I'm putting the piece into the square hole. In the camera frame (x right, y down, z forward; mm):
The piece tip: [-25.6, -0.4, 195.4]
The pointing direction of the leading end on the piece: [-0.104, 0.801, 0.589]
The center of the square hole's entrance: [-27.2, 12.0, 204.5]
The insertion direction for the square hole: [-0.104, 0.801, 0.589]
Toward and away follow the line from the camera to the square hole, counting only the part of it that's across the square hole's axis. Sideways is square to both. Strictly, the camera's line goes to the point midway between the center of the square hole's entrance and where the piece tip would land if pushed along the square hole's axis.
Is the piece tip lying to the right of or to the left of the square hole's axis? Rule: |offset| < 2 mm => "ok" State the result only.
ok
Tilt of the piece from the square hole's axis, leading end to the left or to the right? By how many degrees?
0°
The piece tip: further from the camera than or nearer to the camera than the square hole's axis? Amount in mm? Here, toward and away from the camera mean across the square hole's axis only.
0.0 mm
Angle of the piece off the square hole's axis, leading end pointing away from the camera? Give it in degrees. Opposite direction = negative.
0
